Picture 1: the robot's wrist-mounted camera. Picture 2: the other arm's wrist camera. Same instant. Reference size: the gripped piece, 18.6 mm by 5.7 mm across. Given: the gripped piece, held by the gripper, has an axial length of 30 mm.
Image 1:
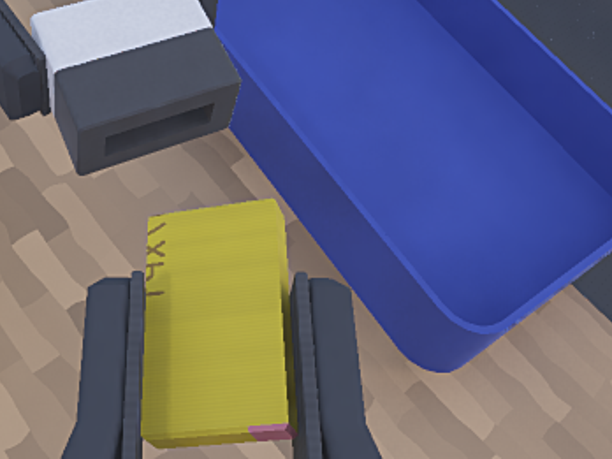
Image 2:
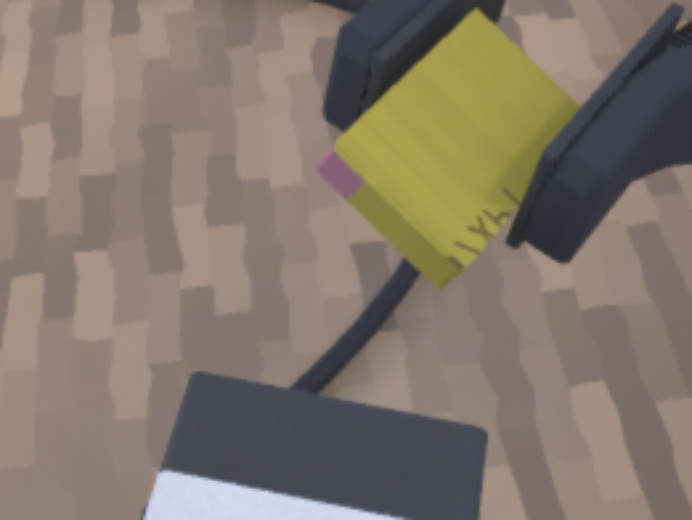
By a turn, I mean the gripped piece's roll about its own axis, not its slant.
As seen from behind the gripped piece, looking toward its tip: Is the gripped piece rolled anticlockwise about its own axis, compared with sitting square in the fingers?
yes
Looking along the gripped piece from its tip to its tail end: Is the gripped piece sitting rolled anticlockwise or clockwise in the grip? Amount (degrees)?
clockwise, 18°
